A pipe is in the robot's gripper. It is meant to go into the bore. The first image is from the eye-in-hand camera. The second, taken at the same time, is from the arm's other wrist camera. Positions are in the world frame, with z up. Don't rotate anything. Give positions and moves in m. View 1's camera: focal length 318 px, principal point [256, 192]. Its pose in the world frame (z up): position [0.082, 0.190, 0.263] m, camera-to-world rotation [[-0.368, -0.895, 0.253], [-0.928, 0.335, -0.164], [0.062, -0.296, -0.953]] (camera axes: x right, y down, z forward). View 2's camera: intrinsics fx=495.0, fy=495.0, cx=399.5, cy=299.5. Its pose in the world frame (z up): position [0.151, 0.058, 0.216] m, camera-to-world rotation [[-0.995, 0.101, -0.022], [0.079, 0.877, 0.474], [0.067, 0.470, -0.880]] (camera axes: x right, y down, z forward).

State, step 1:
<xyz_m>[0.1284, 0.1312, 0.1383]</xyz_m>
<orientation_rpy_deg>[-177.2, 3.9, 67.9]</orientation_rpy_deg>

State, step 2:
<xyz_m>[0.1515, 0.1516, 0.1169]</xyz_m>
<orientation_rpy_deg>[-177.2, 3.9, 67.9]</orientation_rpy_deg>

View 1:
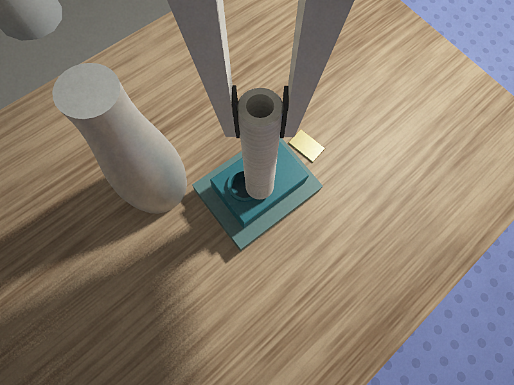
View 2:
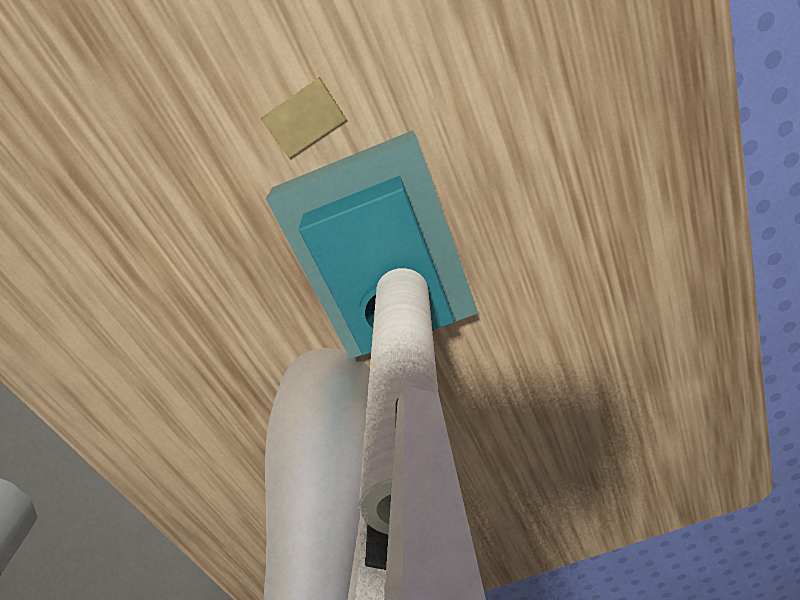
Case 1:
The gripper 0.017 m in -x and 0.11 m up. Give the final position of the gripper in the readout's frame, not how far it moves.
[0.1345, 0.1516, 0.2269]
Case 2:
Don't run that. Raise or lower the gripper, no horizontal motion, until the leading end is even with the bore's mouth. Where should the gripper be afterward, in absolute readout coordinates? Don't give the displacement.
[0.1515, 0.1516, 0.1159]
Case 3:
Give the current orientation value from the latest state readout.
[-177.2, 3.9, 67.9]
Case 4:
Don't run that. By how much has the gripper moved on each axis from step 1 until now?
[0.0231, 0.0204, -0.0214]
